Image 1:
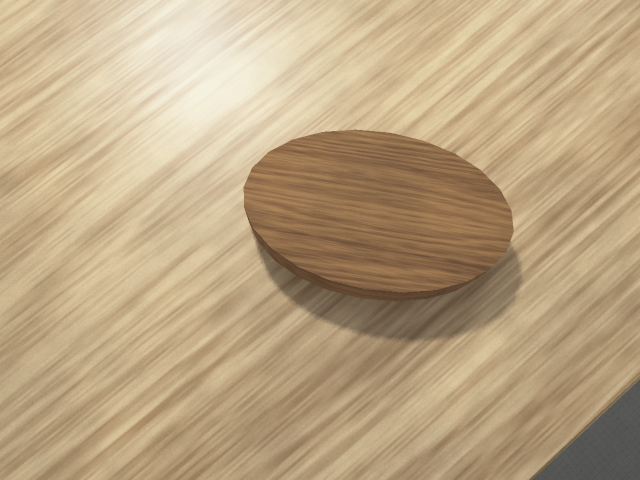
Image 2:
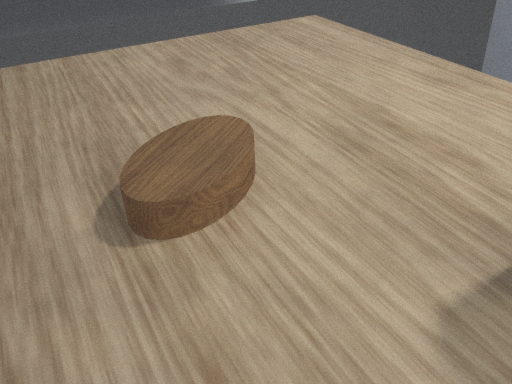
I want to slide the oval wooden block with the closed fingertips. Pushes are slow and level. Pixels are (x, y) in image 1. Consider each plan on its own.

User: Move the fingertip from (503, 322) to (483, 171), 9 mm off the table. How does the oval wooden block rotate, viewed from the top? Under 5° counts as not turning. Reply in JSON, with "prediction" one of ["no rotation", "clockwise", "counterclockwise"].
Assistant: {"prediction": "counterclockwise"}

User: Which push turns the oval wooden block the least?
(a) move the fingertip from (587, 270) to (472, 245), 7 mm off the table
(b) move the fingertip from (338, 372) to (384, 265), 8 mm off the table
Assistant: (a)

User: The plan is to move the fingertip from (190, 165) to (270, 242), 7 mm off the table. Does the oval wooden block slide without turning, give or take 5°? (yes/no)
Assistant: no
